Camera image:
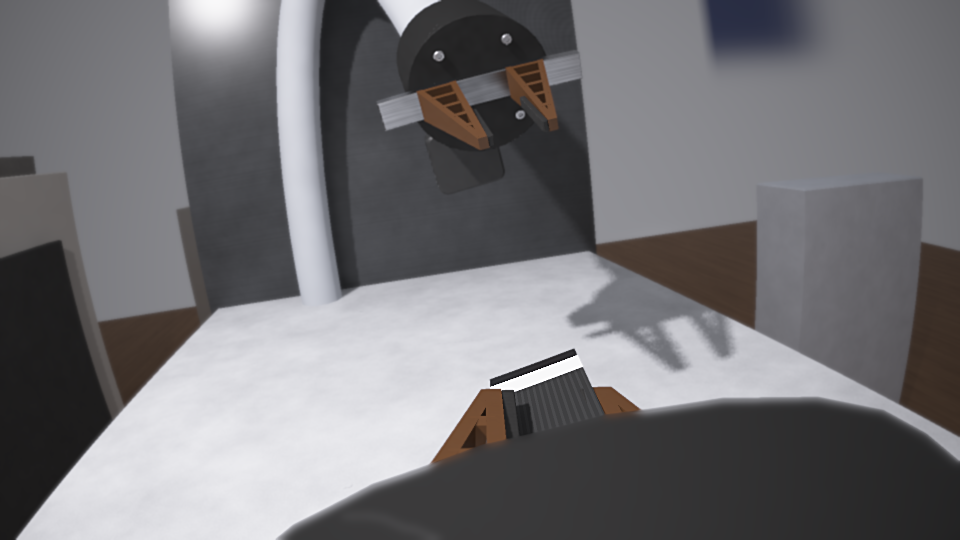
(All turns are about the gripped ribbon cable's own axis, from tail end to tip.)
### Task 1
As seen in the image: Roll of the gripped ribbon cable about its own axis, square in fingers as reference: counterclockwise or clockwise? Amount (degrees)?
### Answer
21 degrees counterclockwise
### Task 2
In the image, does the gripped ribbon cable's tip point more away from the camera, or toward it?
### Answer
away
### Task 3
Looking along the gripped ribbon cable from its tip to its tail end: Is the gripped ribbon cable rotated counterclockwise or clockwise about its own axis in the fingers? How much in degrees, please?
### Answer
21 degrees clockwise
